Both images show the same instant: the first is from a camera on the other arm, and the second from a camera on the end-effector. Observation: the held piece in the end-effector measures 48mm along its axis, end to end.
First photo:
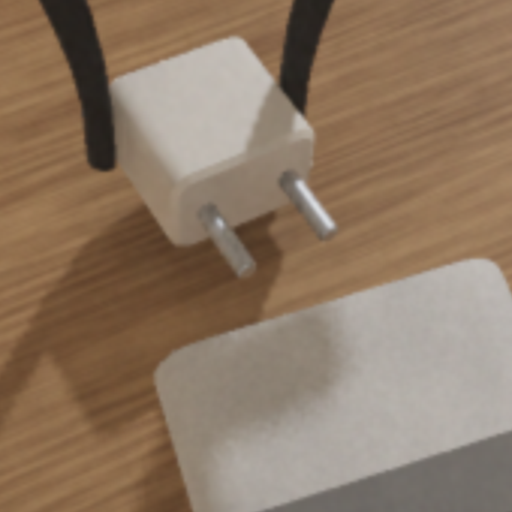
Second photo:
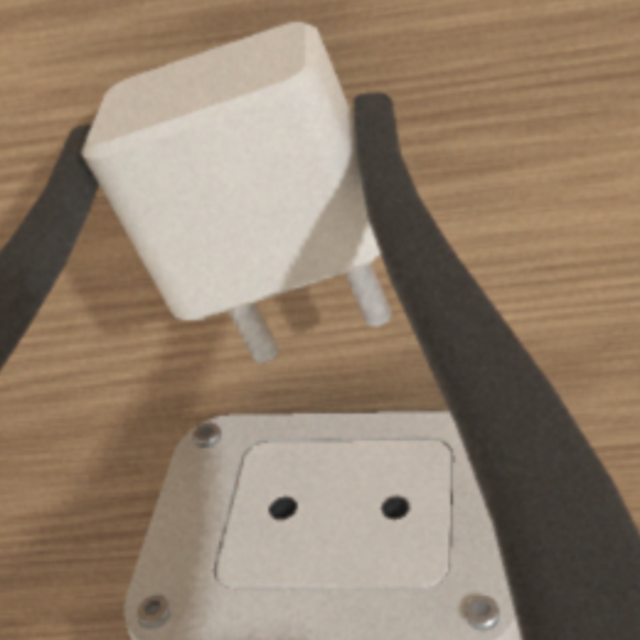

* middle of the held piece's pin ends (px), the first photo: [289, 253]
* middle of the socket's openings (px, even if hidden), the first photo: [338, 367]
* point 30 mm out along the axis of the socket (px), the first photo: [287, 234]
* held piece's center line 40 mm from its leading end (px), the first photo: [191, 117]
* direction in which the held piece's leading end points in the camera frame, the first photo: [0.53, 0.76, -0.38]
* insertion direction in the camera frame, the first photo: [0.32, 0.85, -0.42]
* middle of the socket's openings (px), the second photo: [339, 507]
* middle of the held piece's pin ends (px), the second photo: [323, 337]
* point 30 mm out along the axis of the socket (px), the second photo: [316, 374]
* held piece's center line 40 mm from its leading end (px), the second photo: [223, 128]
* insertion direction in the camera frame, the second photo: [0.08, 0.86, 0.50]
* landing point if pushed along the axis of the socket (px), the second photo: [345, 470]
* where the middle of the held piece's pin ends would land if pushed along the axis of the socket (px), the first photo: [339, 386]
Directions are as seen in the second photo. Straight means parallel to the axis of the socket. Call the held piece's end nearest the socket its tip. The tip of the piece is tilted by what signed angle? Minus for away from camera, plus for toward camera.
+3°
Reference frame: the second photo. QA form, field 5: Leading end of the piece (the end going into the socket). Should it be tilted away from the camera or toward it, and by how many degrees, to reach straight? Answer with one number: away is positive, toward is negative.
3°
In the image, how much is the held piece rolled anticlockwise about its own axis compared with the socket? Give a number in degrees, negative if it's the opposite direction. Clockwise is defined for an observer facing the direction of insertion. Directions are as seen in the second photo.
+9
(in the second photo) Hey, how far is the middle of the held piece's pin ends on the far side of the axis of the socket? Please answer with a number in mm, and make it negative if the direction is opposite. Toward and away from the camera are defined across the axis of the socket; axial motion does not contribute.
+8
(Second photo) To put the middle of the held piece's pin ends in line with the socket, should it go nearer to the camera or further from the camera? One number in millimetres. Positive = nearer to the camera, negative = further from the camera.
+8
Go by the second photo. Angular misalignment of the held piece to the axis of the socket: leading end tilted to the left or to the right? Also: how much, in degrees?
right, 13 degrees
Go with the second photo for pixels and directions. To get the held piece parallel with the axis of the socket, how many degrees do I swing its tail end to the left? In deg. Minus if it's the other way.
-13
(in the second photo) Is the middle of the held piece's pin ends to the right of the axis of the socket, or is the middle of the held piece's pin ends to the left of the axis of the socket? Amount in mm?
right, 2 mm
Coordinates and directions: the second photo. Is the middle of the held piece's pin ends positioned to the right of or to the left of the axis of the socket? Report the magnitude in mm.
right, 2 mm
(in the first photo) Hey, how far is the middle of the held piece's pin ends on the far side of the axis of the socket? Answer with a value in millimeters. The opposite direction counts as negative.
+8
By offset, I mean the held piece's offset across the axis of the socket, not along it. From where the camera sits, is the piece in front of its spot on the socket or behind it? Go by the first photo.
behind
